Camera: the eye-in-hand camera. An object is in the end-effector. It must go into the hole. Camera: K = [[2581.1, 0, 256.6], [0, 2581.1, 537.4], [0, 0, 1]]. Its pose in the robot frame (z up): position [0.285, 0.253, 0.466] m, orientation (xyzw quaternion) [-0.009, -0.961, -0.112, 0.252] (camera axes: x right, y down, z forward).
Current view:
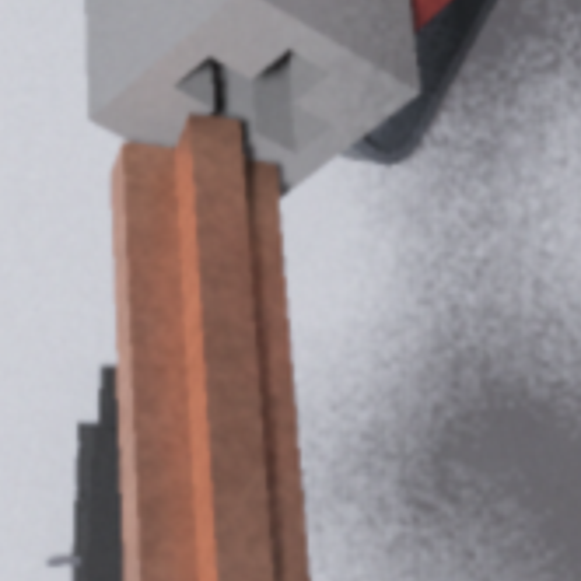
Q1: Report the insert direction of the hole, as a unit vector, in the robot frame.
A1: [-0.27, -0.70, -0.66]
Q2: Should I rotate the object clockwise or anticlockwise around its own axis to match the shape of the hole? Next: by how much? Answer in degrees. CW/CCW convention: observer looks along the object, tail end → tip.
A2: 25° clockwise
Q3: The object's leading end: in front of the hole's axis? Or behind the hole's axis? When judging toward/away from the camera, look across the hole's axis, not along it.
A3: behind
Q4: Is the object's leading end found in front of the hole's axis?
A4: no
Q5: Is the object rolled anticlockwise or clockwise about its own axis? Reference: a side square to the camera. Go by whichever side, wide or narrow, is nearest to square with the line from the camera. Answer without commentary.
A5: clockwise
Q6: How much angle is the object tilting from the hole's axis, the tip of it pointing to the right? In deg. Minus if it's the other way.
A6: 0
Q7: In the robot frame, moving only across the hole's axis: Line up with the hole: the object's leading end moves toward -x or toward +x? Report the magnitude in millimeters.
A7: 2.4 mm -x
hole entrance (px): (253, 106)
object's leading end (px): (193, 168)
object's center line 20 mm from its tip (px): (205, 369)
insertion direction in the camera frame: [-0.06, -0.85, 0.53]
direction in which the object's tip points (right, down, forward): [-0.06, -0.85, 0.53]
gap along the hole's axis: 1.5 mm
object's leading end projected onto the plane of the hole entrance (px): (192, 154)
